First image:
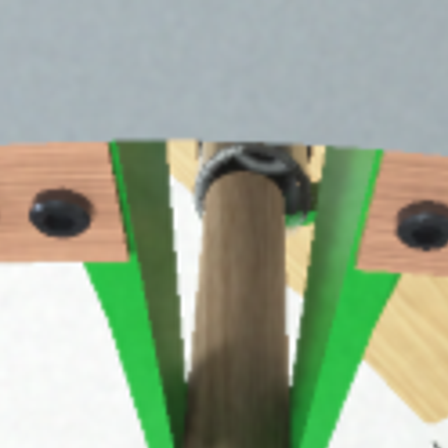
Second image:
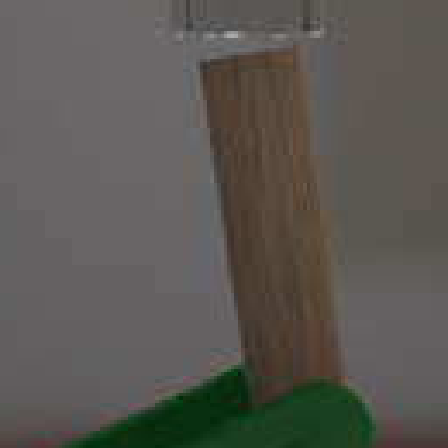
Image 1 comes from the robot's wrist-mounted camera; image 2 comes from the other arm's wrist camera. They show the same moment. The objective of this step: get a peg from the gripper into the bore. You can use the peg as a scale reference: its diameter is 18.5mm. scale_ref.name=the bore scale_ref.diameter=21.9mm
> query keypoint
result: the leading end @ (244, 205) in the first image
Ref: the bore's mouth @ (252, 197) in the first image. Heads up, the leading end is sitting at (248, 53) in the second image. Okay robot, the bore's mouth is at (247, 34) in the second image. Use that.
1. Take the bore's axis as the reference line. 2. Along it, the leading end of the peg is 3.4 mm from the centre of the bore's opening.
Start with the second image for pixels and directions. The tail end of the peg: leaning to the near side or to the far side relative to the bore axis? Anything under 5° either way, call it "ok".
ok
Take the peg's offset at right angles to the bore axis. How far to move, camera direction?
2 mm toward the camera.
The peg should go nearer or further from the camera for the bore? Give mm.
Nearer, 2 mm.
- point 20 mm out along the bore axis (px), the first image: (250, 235)
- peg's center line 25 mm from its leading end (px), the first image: (242, 269)
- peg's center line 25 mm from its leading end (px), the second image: (267, 187)
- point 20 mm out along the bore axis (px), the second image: (247, 144)
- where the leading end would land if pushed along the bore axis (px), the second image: (248, 35)
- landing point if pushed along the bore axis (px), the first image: (244, 199)
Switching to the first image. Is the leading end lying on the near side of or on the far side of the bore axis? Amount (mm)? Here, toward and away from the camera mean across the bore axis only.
0 mm
